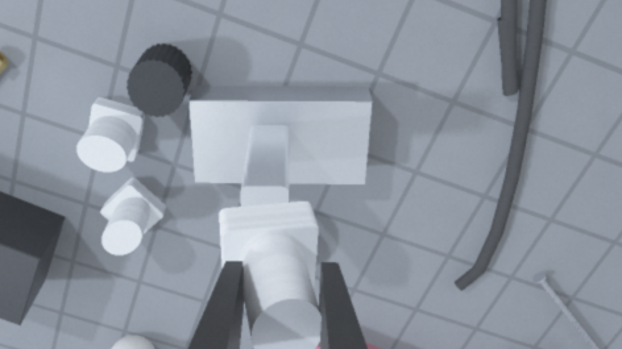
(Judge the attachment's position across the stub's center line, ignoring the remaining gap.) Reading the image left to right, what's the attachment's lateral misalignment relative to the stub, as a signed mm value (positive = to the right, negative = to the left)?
+0.9 mm

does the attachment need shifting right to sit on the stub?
no

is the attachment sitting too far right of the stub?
yes

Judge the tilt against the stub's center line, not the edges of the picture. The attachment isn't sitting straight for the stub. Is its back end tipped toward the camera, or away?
Away

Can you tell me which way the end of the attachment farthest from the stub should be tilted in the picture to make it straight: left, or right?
Left

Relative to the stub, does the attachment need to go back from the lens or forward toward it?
Back from the lens, 28.8 mm.
